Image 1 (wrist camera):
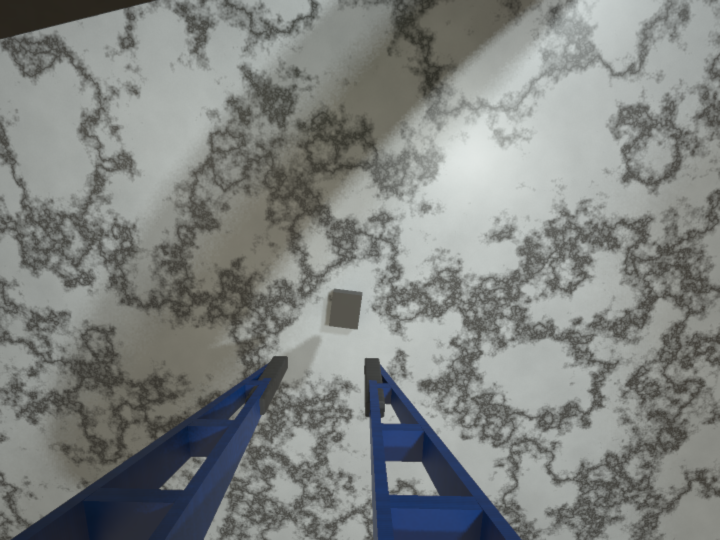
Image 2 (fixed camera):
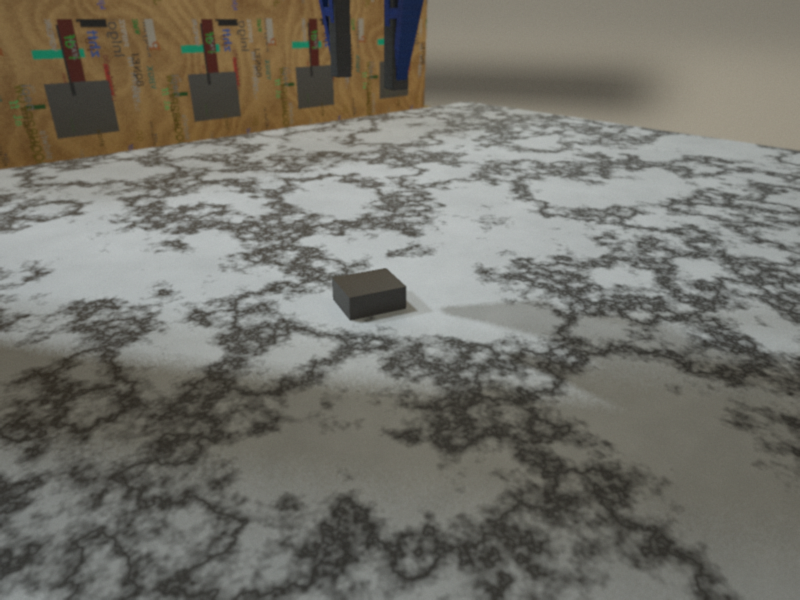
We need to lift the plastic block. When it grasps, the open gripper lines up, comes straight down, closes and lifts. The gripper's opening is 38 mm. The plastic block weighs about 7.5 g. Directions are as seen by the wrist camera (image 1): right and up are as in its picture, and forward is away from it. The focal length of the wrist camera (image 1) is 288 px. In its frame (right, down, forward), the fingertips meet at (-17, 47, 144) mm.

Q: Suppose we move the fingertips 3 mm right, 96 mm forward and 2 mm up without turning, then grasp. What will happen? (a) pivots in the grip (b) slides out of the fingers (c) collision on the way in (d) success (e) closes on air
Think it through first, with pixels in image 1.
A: Open fingertips: (320, 322) and (366, 323)
Their height above the table: 8 mm
Way in: clear.
The fingers overlap it by 4 mm from their tips.
Width at the pads: 23 mm
Once gripped, the pads press on it head-on.
Weight: about 7.5 g
Center of mass: (345, 308), 12 mm horizontally from the middle of where it's gripped
The pads can hold that.
Answer: d
